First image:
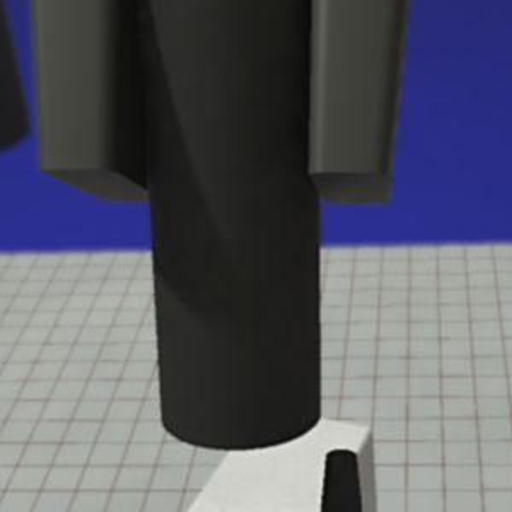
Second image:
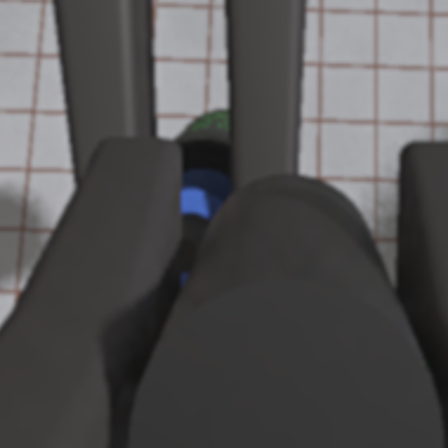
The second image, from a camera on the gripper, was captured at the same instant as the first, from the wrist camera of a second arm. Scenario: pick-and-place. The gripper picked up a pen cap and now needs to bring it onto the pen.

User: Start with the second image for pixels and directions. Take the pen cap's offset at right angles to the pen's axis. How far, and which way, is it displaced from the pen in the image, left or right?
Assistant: 9.7 mm right
